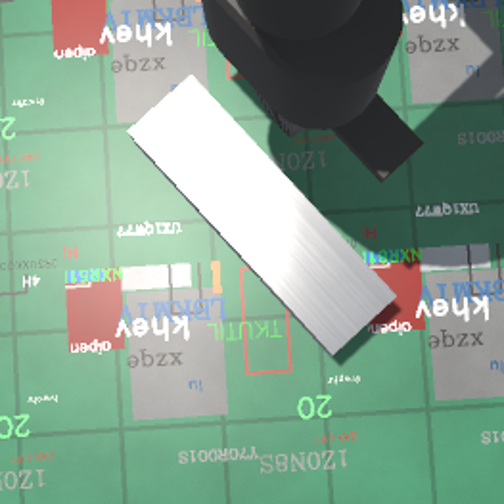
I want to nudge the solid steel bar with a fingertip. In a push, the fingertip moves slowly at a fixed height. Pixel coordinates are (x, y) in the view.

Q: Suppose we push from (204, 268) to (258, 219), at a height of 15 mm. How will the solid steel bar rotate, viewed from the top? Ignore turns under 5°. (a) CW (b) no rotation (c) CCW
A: b
